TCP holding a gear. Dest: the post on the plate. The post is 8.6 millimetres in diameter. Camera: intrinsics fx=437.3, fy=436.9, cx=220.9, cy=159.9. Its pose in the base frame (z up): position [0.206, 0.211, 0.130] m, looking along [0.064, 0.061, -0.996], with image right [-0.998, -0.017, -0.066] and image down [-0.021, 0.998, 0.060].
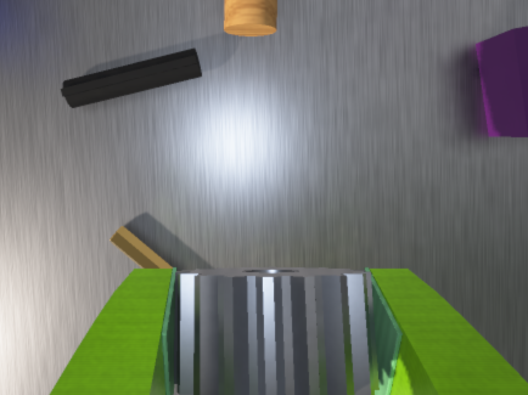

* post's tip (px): [250, 30]
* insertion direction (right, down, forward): [0.02, -1.00, -0.06]
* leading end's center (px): [270, 271]
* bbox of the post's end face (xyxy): [224, 23, 276, 36]

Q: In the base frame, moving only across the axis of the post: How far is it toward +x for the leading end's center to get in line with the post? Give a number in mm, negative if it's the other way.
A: +4.5
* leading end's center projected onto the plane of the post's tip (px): [278, 27]
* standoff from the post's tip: 39.2 mm
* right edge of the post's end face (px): [276, 30]

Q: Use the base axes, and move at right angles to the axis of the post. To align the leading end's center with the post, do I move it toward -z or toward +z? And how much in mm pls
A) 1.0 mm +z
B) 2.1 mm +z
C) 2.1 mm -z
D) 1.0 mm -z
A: C

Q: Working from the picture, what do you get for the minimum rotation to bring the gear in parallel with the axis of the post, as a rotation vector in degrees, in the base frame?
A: [-15, 0, -3]

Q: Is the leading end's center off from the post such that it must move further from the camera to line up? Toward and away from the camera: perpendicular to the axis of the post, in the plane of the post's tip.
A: yes

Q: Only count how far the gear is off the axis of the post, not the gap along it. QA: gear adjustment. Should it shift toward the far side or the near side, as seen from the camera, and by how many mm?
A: Far side, 2.0 mm
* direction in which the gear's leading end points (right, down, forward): [-0.01, -0.98, 0.20]
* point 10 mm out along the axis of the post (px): [248, 91]

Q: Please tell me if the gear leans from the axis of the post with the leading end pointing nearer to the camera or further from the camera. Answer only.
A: further

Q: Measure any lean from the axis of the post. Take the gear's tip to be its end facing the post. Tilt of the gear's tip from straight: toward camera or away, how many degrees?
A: Away, 15°

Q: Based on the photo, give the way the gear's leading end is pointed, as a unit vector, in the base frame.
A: [0.04, -0.97, -0.25]
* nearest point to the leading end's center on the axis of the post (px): [243, 265]

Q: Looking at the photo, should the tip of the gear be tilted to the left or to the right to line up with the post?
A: To the right.

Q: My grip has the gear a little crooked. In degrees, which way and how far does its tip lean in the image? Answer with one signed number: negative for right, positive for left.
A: 3°
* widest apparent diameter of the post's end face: 53 px
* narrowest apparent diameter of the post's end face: 12 px
